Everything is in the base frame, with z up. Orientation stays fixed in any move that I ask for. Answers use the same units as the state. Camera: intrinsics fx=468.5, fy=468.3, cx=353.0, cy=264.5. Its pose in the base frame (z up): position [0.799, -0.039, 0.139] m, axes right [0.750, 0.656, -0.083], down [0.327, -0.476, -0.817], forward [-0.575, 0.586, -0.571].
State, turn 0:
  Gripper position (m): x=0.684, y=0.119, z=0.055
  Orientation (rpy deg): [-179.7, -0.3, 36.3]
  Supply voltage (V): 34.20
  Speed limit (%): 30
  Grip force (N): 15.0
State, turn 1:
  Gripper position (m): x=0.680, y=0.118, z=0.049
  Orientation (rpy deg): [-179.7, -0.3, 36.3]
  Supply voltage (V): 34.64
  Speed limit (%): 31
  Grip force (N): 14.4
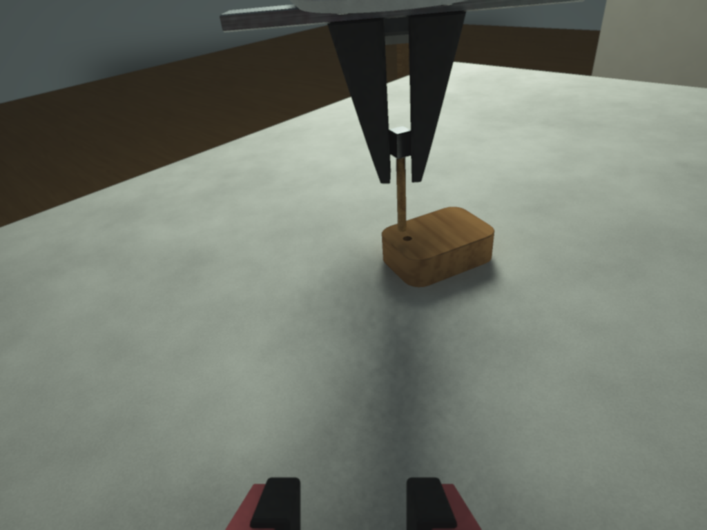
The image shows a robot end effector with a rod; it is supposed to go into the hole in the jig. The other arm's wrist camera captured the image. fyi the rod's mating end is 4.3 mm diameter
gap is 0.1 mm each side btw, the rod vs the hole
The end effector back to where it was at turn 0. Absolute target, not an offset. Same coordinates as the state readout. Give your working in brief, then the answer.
Now at x=0.680, y=0.118, z=0.049
Move by x=0.004, y=0.001, z=0.006
x: 0.680 + 0.004 = 0.684
y: 0.118 + 0.001 = 0.119
z: 0.049 + 0.006 = 0.055
Answer: x=0.684, y=0.119, z=0.055
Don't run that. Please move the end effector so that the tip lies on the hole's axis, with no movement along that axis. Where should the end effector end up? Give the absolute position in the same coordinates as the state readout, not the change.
x=0.682, y=0.119, z=0.049
